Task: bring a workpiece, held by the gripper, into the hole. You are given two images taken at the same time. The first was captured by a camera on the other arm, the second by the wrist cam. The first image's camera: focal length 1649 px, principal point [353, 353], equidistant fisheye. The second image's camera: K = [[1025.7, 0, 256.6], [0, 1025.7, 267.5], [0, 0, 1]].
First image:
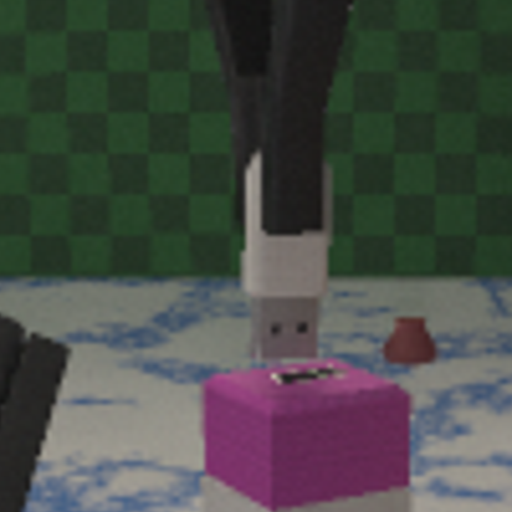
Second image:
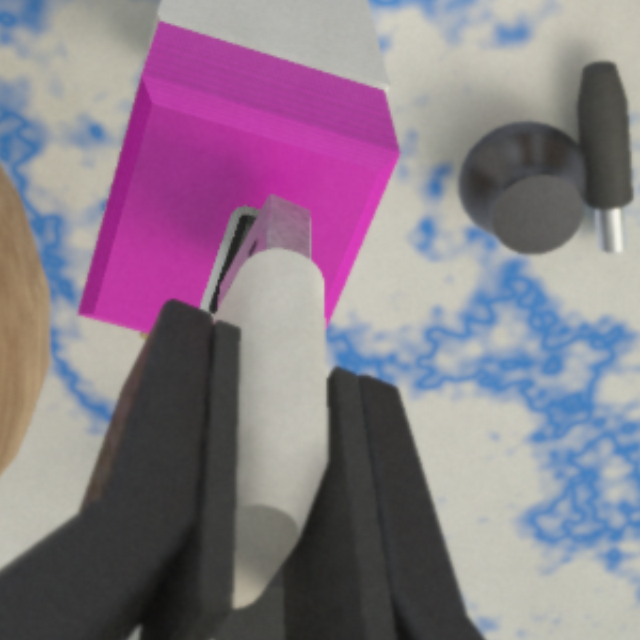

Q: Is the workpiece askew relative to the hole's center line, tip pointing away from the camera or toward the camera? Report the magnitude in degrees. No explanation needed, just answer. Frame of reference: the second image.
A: Toward, 1°

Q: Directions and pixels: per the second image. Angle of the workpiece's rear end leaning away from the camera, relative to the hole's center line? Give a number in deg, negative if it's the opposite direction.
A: 1

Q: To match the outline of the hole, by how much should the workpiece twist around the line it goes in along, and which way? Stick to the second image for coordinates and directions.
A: Anticlockwise, 8°.

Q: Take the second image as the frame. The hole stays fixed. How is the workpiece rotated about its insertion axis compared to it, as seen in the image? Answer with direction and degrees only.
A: clockwise 8 degrees

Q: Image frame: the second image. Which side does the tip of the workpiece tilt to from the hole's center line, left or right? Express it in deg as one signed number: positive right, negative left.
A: 1

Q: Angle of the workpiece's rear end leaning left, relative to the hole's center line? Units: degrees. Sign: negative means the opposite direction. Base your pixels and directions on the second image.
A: 1

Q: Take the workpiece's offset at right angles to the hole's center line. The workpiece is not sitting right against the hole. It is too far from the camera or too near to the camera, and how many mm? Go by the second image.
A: Too near to the camera, by 5.0 mm.

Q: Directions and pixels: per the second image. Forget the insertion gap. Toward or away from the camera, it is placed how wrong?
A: Too much toward the camera

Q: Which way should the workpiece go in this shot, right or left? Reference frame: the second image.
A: It should go left.

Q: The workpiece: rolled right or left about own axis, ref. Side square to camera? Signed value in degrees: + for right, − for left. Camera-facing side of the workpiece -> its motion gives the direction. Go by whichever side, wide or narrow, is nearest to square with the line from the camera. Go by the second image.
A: 22
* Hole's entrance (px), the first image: [308, 375]
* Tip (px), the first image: [283, 356]
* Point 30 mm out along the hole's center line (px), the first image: [309, 215]
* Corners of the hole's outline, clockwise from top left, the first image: [272, 376], [331, 368], [345, 374], [285, 382]
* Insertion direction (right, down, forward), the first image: [-0.01, 0.97, 0.23]
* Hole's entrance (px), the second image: [247, 270]
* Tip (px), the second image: [264, 248]
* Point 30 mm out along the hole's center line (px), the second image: [237, 461]
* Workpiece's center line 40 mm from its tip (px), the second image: [242, 557]
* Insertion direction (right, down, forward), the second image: [0.02, -0.51, 0.86]
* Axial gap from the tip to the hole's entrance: 4.0 mm
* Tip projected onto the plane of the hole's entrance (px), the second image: [265, 229]
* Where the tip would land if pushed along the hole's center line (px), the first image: [283, 378]
